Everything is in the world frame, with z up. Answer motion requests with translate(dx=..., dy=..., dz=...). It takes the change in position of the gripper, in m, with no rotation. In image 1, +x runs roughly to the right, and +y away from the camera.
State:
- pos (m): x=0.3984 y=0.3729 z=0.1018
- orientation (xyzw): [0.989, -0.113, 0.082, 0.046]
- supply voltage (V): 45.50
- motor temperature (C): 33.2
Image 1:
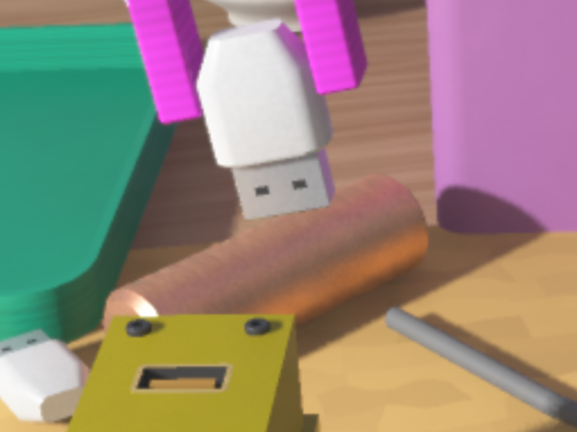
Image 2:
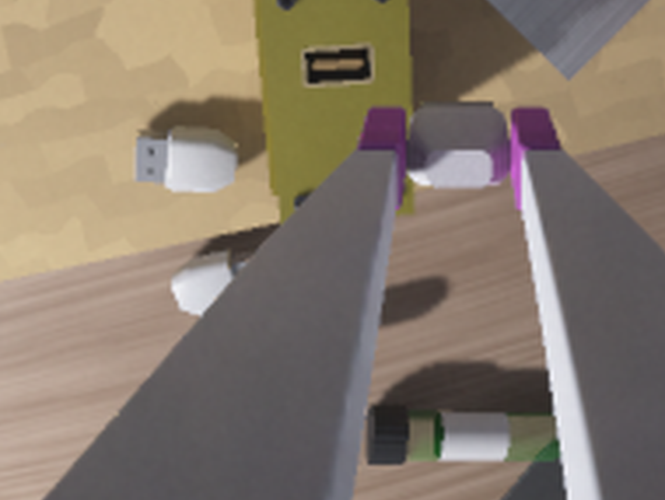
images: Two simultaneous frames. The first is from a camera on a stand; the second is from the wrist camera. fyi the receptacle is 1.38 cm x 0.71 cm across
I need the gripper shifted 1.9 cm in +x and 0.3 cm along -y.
translate(dx=0.0190, dy=-0.0030, dz=0.0000)

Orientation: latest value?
[0.989, -0.113, 0.082, 0.046]
